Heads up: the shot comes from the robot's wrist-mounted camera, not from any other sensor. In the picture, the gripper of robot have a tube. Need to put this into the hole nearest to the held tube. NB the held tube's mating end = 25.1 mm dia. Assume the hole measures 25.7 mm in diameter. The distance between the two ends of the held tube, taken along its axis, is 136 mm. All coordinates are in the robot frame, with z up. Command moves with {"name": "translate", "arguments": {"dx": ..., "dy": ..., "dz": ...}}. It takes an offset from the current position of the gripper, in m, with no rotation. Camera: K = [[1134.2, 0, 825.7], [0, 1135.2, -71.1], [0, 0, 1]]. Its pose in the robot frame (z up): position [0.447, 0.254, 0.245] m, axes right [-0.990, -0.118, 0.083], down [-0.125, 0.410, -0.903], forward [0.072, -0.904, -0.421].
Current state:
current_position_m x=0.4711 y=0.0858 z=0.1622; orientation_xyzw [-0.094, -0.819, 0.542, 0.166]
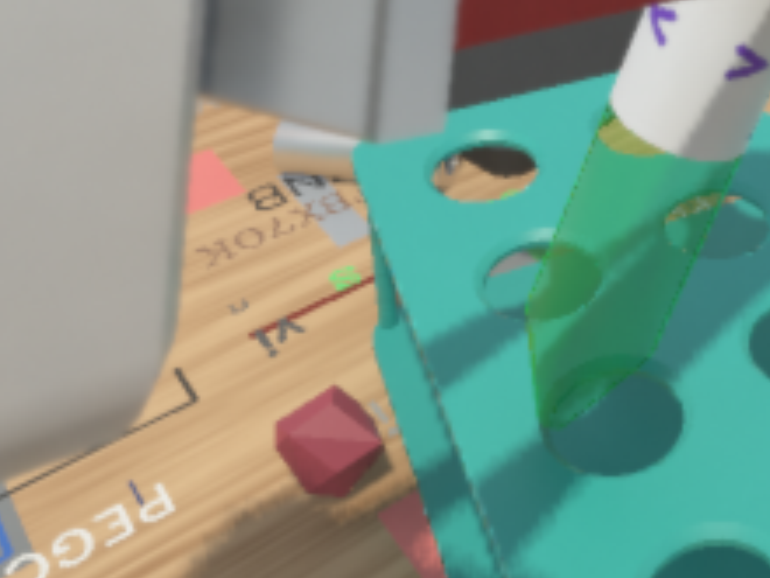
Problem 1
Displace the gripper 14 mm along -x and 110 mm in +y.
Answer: {"name": "translate", "arguments": {"dx": -0.0140, "dy": 0.1100, "dz": 0.0000}}
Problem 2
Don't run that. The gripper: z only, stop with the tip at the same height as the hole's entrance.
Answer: {"name": "translate", "arguments": {"dx": 0.0000, "dy": 0.0000, "dz": -0.0027}}
